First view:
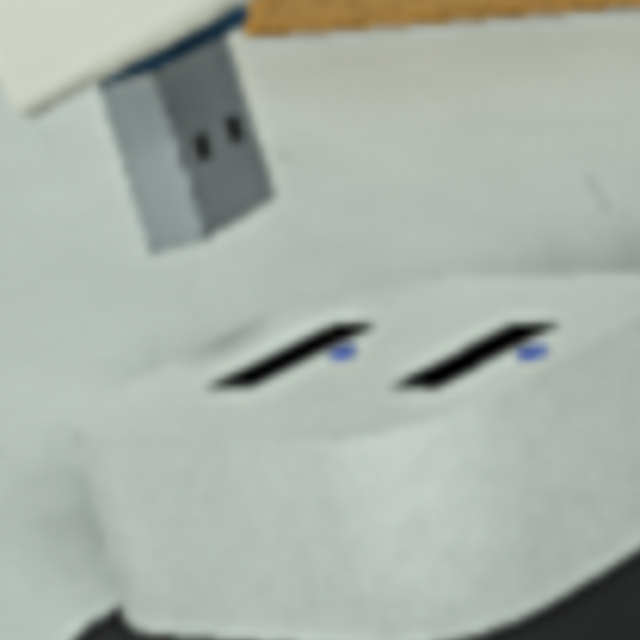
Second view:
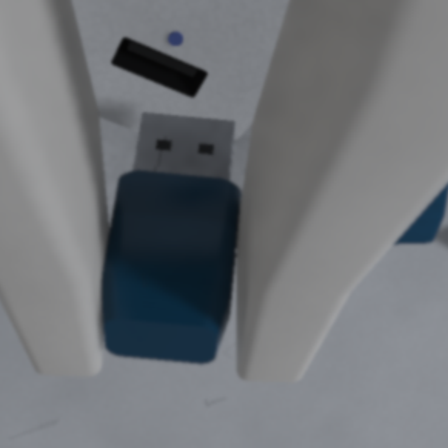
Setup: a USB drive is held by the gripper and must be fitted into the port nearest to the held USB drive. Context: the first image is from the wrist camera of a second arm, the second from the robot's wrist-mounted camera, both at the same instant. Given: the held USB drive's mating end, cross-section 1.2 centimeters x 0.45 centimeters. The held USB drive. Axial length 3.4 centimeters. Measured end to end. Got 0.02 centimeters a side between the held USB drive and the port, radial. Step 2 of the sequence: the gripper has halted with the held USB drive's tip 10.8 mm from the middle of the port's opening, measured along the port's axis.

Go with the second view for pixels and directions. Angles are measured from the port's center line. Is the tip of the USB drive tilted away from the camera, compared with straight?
No

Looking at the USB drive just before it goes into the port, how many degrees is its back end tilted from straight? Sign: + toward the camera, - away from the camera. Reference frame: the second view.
-4°

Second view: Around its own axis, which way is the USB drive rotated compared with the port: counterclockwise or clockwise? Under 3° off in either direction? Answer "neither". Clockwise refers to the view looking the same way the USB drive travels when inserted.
counterclockwise

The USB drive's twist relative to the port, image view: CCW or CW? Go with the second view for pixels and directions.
CCW

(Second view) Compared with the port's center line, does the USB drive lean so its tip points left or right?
right

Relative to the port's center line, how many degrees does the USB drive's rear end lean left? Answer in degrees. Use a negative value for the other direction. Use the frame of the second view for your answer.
3

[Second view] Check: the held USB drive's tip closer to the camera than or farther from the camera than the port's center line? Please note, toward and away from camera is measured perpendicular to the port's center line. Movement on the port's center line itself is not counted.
farther
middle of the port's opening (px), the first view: x=291, y=355
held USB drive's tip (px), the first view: x=214, y=226
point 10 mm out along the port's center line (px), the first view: x=254, y=216
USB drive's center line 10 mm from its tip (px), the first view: x=170, y=84
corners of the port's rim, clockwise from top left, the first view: x=203, y=388, x=329, y=324, x=377, y=324, x=251, y=388
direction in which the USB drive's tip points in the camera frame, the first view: [0.29, 0.95, 0.04]
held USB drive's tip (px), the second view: x=188, y=128
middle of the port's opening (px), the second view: x=159, y=68
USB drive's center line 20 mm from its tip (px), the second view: x=173, y=246
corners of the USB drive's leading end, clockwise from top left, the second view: x=142, y=110, x=236, y=119, x=233, y=145, x=142, y=136
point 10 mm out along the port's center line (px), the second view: x=155, y=116
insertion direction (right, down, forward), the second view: [0.02, -0.81, 0.58]
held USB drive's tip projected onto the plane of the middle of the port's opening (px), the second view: x=192, y=75
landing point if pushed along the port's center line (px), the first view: x=255, y=378

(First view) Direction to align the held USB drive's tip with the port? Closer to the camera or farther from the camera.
farther

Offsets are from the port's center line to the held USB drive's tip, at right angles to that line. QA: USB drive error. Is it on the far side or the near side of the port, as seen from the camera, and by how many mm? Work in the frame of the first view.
Near side, 3.5 mm

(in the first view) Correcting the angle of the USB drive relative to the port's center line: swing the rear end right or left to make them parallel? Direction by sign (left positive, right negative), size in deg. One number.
-2

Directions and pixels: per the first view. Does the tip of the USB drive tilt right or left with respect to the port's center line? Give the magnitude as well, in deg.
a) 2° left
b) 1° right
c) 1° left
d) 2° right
d
